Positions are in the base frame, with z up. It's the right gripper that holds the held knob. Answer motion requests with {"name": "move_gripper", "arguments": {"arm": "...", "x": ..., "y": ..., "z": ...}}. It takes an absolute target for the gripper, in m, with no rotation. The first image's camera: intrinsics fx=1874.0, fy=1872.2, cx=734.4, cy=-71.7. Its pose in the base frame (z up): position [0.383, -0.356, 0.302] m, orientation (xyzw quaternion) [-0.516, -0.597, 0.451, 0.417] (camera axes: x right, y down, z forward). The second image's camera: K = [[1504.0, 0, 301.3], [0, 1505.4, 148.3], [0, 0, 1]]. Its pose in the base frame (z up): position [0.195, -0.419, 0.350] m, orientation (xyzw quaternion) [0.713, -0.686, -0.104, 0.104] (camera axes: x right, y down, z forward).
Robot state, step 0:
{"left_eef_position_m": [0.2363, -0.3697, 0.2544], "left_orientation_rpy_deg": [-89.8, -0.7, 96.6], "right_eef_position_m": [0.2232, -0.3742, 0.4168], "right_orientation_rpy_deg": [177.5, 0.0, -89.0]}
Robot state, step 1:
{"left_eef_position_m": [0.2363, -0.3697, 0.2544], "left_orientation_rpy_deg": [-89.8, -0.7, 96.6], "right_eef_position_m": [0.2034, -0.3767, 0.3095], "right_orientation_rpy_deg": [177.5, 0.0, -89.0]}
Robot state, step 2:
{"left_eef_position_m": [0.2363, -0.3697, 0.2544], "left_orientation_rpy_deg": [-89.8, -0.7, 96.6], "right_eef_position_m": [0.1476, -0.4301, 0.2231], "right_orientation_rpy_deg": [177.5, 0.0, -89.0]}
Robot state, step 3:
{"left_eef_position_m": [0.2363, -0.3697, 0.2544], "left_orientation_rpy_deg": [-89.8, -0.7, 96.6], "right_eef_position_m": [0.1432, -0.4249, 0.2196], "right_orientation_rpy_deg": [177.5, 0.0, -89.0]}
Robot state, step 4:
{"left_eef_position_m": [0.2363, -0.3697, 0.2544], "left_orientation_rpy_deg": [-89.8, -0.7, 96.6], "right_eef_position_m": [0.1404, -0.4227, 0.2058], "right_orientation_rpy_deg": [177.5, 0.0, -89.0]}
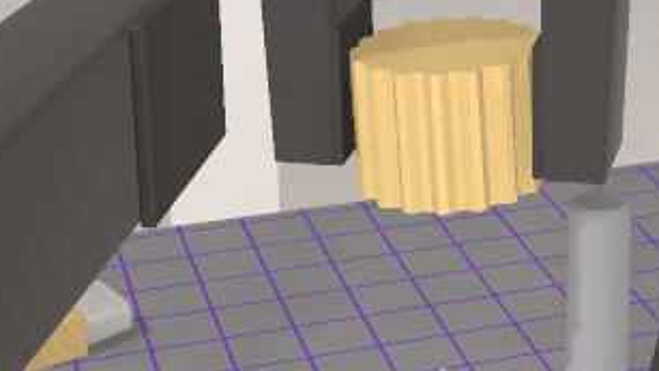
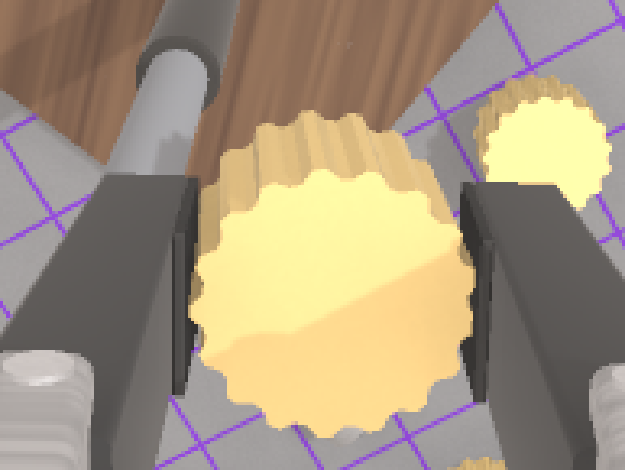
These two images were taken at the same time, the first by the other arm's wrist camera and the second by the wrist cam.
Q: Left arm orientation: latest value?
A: [-89.8, -0.7, 96.6]

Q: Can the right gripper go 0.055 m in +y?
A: {"name": "move_gripper", "arguments": {"arm": "right", "x": 0.1404, "y": -0.3677, "z": 0.2058}}
